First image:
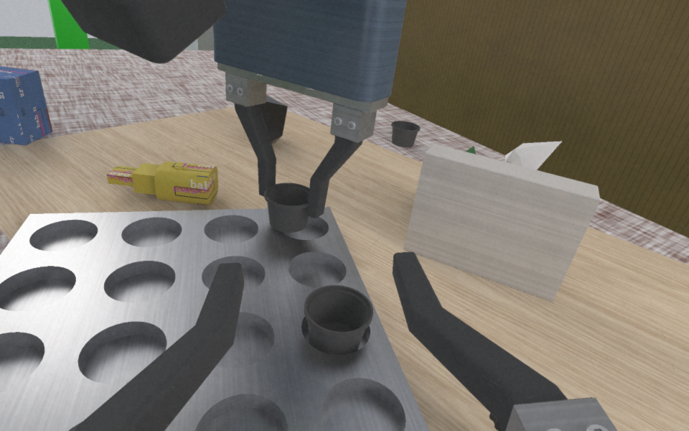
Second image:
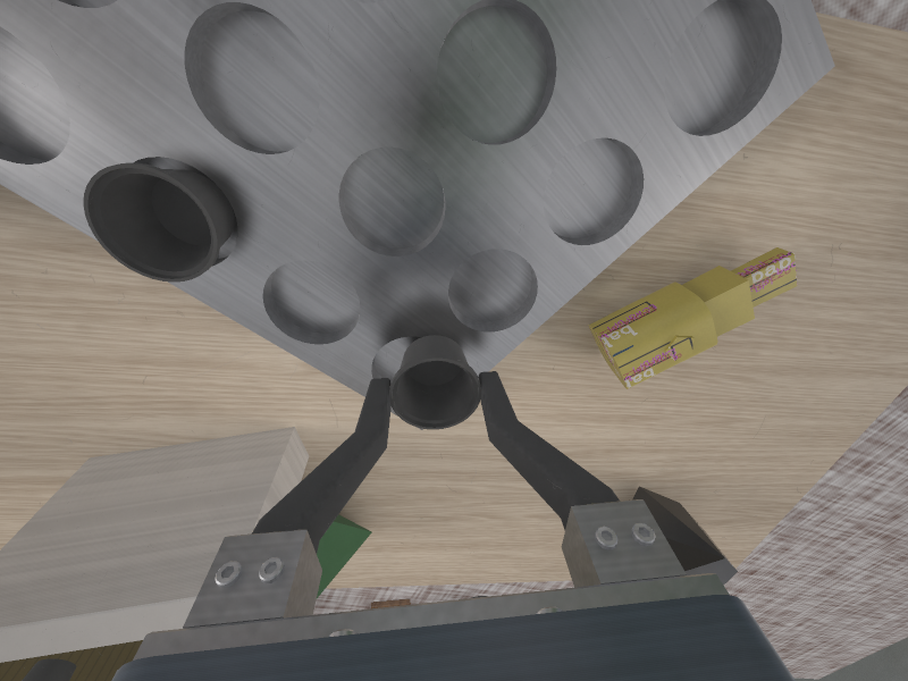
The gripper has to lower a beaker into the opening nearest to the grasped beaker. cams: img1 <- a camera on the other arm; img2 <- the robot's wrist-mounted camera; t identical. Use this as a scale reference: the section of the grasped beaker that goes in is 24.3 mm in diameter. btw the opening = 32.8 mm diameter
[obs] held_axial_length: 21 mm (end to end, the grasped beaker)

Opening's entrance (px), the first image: (303, 225)
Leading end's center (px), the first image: (288, 222)
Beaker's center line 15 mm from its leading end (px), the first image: (289, 202)
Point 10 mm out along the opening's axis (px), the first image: (304, 212)
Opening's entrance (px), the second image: (412, 371)
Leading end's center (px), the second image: (434, 361)
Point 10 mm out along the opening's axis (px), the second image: (412, 387)
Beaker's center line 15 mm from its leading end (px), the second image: (435, 385)
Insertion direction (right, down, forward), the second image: [-0.09, -0.51, 0.85]
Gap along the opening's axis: 1 mm
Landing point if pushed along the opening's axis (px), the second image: (433, 359)
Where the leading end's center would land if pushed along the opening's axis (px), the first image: (288, 224)

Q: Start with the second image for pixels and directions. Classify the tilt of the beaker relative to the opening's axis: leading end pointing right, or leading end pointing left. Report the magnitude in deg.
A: 0 deg

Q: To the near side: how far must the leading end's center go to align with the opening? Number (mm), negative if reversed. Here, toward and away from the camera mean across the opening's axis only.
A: -6

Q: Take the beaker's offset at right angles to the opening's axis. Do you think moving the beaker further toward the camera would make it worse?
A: Yes

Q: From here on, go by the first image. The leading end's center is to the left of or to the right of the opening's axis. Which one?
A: Left
